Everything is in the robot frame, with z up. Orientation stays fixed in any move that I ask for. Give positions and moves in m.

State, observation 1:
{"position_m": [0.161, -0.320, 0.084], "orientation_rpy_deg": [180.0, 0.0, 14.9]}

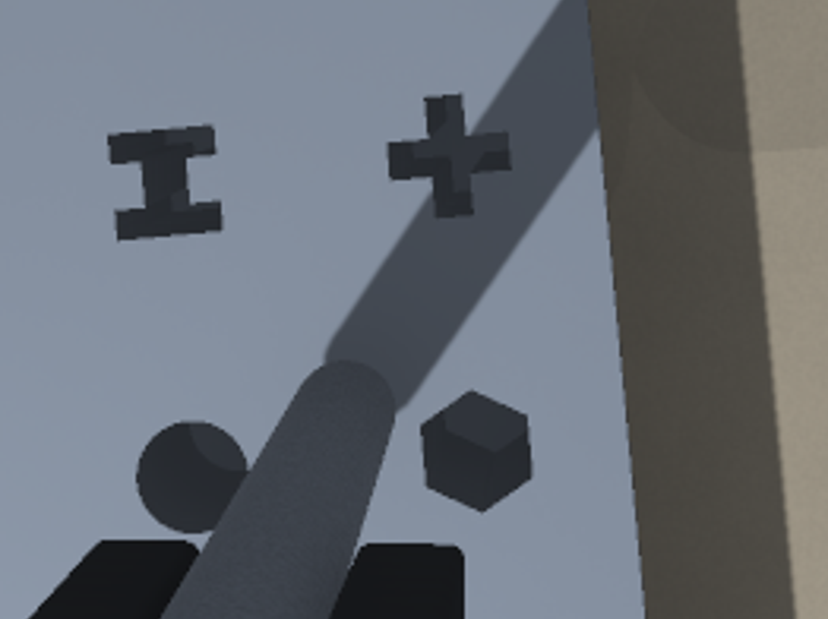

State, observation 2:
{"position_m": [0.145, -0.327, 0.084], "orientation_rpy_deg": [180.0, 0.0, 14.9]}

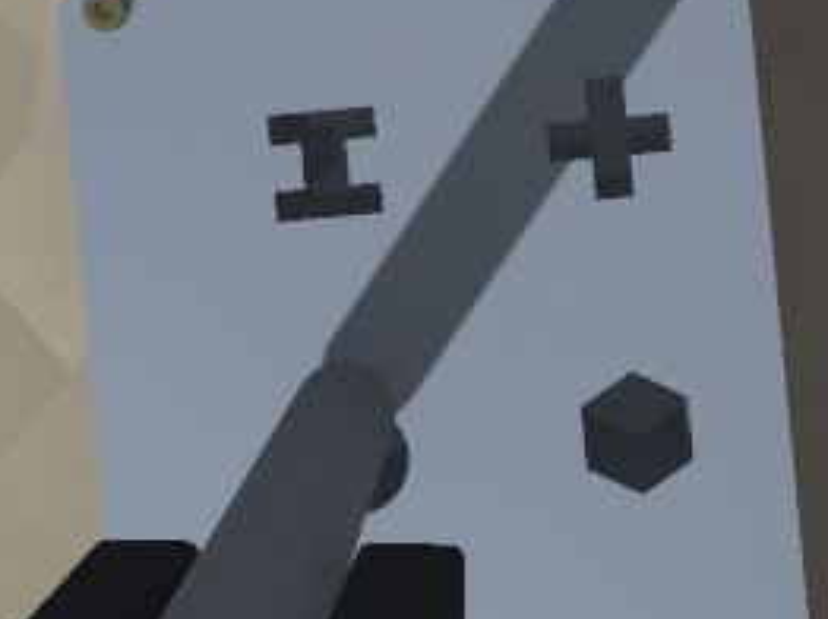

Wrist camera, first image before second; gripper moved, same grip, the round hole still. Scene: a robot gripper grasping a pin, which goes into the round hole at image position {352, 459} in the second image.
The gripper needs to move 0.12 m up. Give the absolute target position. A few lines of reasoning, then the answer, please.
Now at [0.145, -0.327, 0.084]
Move by [0.000, 0.000, 0.120]
x: 0.145 + 0.000 = 0.145
y: -0.327 + 0.000 = -0.327
z: 0.084 + 0.120 = 0.204
Answer: [0.145, -0.327, 0.204]

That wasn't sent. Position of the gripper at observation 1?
[0.161, -0.320, 0.084]

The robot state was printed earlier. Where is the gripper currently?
[0.145, -0.327, 0.084]
